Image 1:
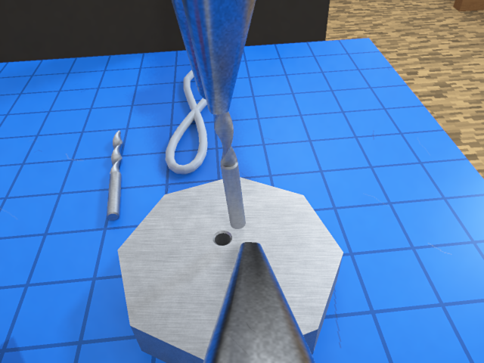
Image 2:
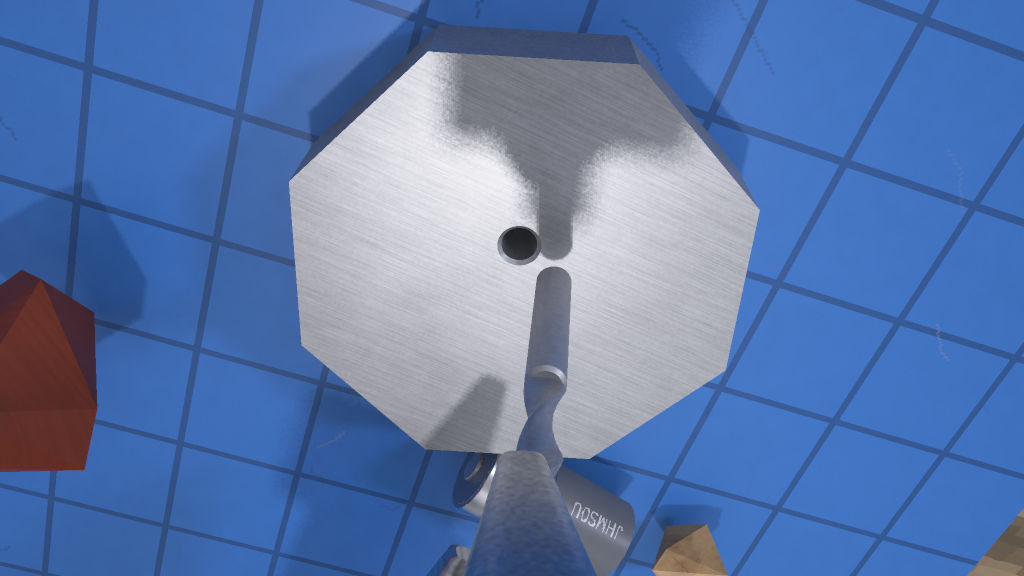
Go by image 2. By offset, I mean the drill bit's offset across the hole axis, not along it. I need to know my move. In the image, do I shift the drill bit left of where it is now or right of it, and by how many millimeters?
Left of it, 8.1 mm
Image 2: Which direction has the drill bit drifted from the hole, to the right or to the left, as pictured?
It has drifted to the right.
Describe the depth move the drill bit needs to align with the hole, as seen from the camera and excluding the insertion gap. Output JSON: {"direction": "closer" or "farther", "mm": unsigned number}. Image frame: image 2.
{"direction": "closer", "mm": 3.4}
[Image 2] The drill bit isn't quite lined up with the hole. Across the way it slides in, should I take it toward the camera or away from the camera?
toward
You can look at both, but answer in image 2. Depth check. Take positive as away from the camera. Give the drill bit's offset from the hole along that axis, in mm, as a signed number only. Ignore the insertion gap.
+3.4
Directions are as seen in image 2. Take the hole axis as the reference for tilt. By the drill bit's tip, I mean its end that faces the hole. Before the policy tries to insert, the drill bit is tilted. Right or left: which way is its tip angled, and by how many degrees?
Right, 3 degrees
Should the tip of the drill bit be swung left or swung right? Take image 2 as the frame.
It should be swung left.
